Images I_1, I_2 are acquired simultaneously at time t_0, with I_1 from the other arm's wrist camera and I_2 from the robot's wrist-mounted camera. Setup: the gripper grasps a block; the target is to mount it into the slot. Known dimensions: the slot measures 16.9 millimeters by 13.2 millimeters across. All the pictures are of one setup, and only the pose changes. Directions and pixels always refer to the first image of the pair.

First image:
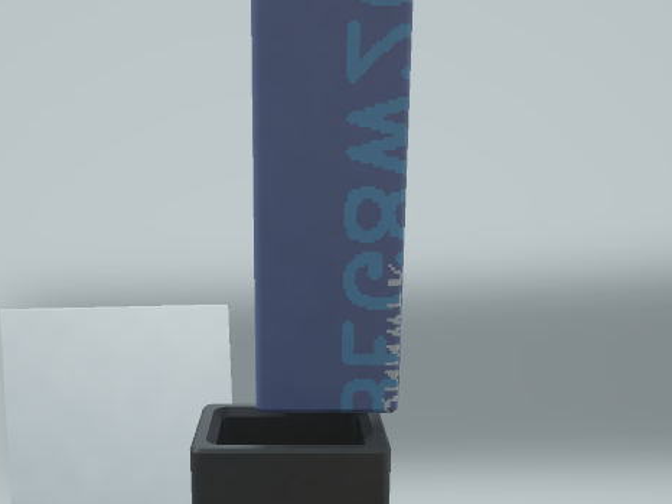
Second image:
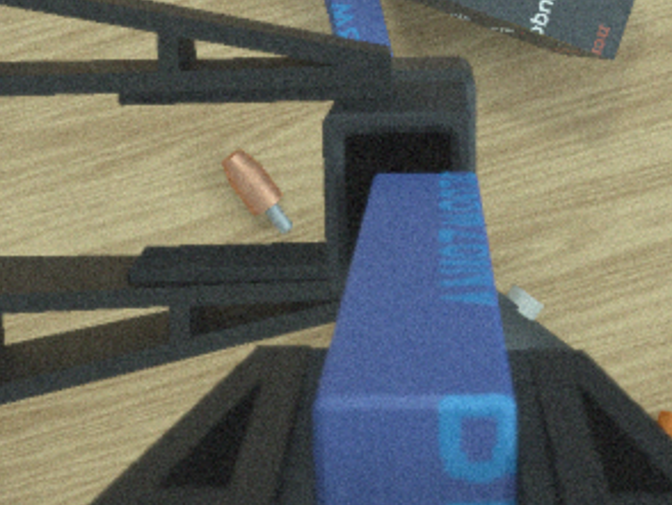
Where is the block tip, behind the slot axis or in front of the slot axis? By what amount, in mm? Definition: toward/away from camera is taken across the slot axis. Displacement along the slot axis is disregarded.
3 mm behind
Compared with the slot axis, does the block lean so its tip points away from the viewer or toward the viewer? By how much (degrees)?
0°
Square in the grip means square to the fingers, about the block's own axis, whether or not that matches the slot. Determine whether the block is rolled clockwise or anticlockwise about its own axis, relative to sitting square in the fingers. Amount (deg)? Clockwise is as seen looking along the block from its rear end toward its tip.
1° anticlockwise
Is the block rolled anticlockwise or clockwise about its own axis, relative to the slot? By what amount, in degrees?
0°
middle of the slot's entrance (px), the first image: (290, 424)
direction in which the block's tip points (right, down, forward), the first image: [0.00, 0.95, 0.31]

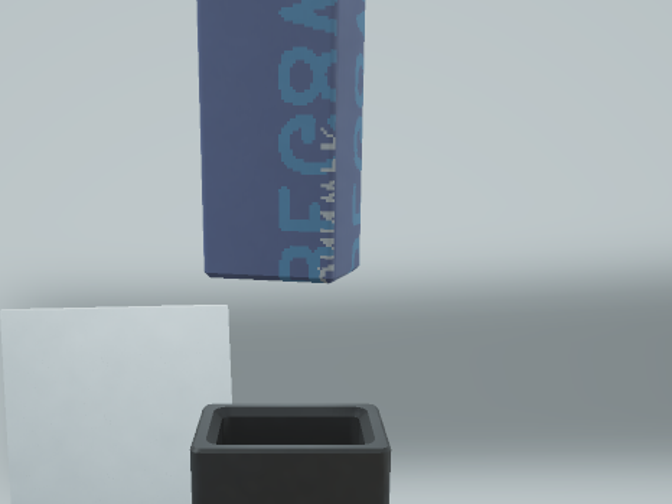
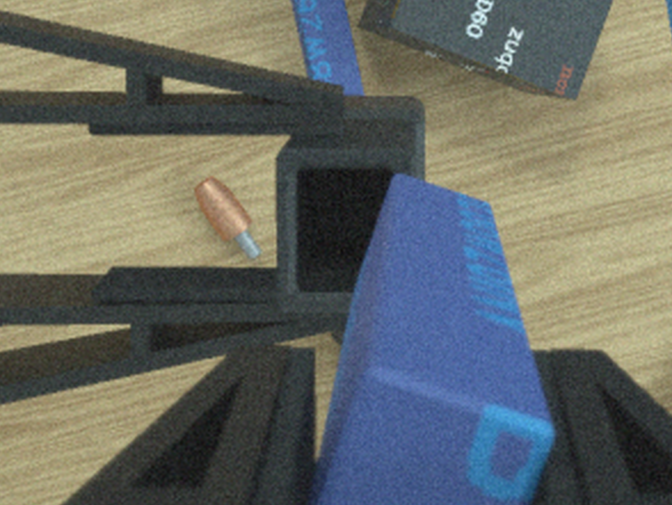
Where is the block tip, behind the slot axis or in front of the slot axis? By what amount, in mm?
10 mm behind
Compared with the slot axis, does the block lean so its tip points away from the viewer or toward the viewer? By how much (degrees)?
0°
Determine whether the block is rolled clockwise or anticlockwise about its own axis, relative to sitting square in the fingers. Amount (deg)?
18° clockwise
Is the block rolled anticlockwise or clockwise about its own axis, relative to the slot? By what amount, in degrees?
18° clockwise
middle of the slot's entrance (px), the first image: (290, 424)
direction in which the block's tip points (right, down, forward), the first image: [0.00, 0.95, 0.31]

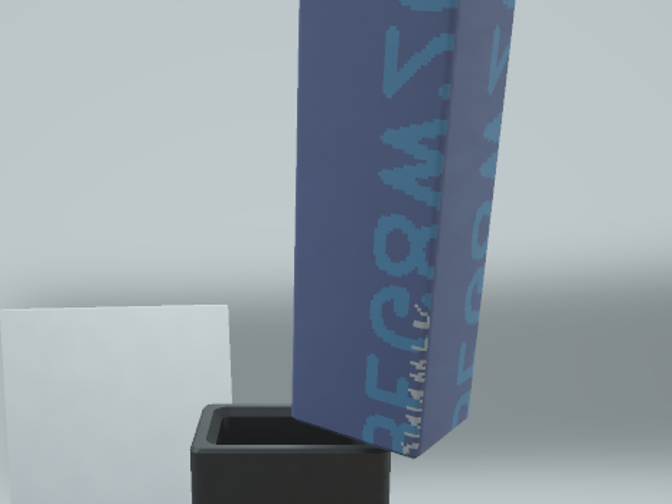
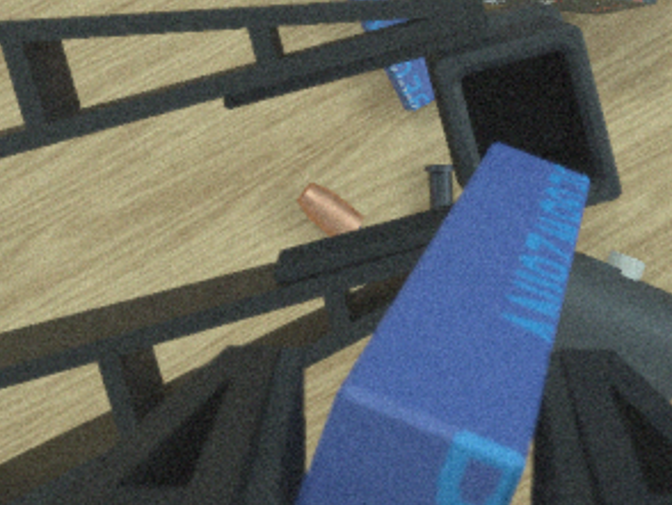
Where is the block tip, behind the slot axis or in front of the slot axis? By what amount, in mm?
3 mm in front
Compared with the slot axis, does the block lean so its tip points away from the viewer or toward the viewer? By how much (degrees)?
9° away
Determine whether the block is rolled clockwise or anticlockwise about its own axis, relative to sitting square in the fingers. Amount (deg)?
19° clockwise
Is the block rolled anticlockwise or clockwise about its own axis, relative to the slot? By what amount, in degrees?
35° clockwise
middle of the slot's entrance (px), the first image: (290, 424)
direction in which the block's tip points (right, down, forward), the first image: [-0.02, 0.89, 0.46]

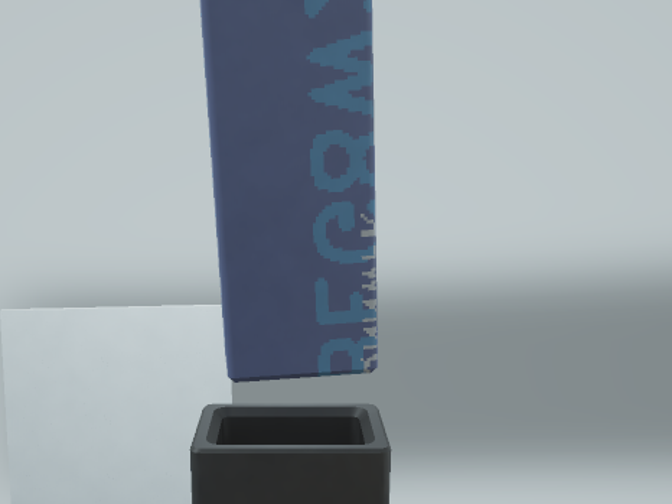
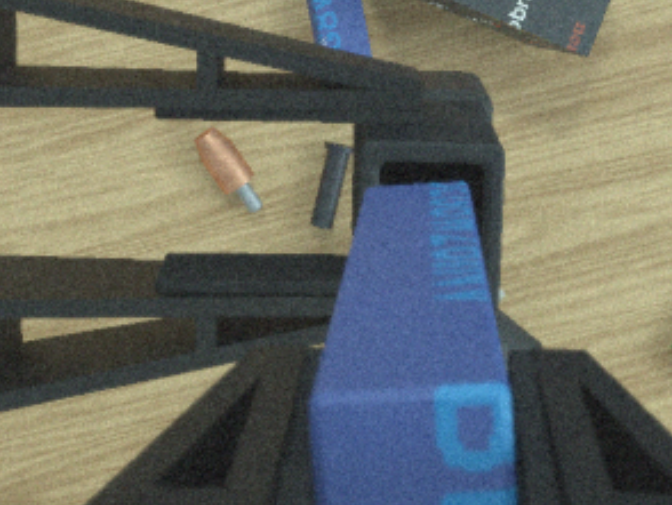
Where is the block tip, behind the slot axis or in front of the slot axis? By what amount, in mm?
1 mm in front
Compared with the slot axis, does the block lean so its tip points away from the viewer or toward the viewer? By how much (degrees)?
2° away
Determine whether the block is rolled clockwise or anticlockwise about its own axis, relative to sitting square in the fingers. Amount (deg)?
4° anticlockwise
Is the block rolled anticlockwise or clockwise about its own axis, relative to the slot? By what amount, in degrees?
5° anticlockwise
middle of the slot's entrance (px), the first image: (290, 424)
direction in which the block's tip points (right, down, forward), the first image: [0.05, 0.94, 0.33]
